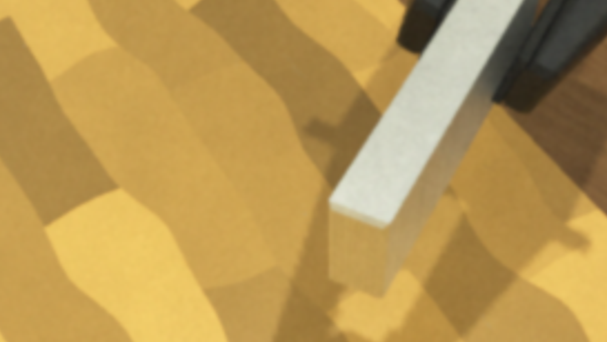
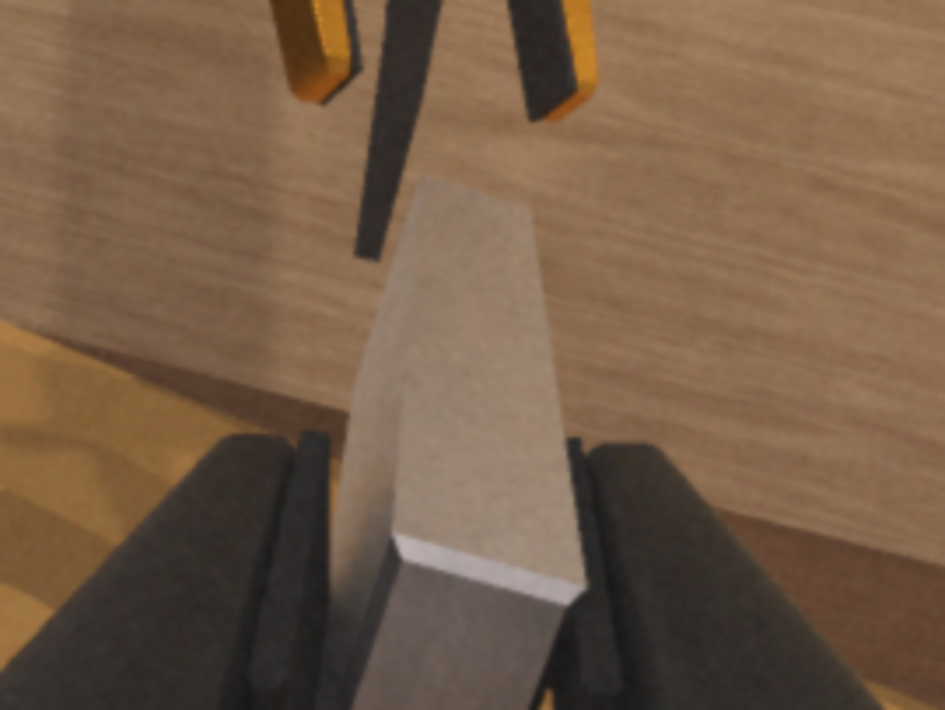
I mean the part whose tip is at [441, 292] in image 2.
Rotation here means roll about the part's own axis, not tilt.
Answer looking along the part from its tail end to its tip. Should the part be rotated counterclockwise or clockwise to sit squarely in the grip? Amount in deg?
counterclockwise, 16°
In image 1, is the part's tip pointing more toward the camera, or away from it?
toward
